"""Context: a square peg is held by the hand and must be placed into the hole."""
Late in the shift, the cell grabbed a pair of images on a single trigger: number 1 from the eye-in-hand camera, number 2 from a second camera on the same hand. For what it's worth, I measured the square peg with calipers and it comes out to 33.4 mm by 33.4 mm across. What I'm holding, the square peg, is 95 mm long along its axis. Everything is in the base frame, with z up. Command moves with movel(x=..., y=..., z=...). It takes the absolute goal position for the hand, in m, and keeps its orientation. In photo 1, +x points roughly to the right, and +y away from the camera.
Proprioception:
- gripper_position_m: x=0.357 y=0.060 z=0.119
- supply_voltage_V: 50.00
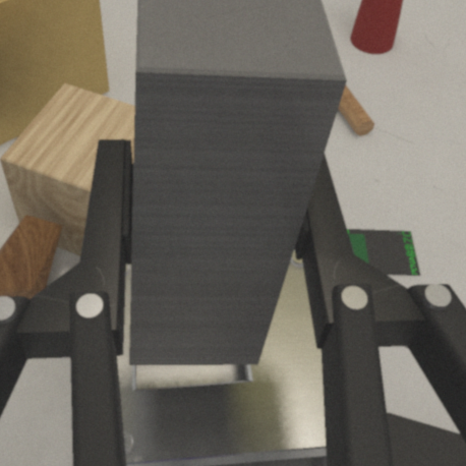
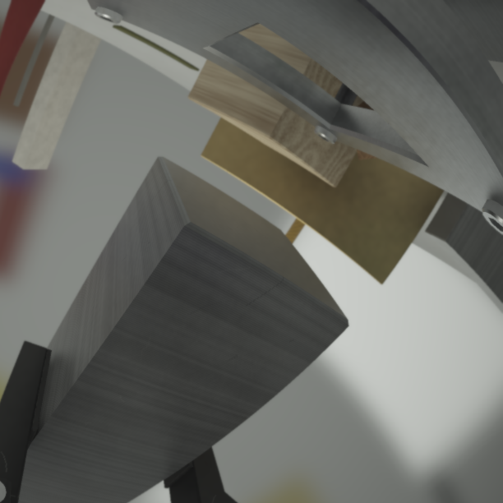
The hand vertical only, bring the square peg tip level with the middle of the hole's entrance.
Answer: movel(x=0.357, y=0.060, z=0.092)
